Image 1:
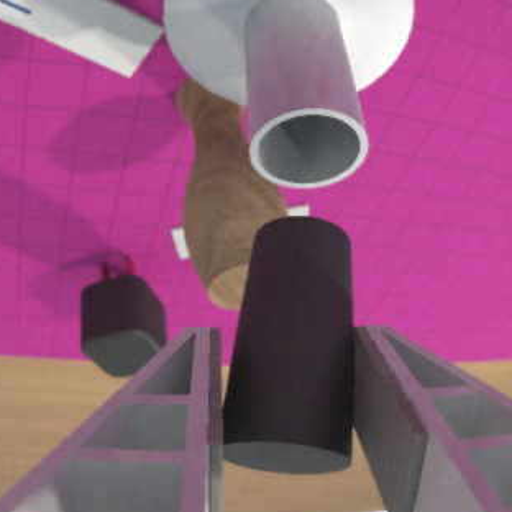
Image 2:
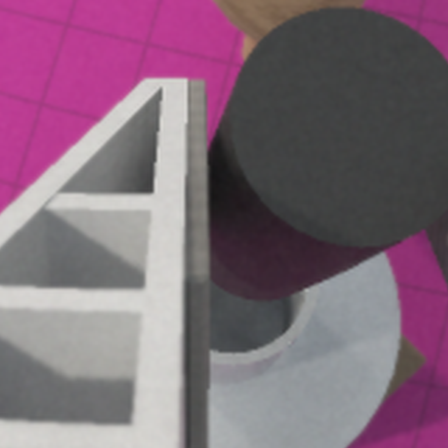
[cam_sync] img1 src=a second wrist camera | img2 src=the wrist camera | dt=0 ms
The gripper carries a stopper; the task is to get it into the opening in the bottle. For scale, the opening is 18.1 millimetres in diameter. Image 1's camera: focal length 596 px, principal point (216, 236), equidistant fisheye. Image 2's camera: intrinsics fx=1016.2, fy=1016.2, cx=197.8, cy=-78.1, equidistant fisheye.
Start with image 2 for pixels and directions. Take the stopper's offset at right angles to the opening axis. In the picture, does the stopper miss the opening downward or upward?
It misses upward in the picture.

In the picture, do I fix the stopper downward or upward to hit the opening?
Fix it downward in the picture.

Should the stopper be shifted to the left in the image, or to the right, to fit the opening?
It should be shifted to the left.

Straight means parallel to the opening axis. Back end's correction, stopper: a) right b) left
b
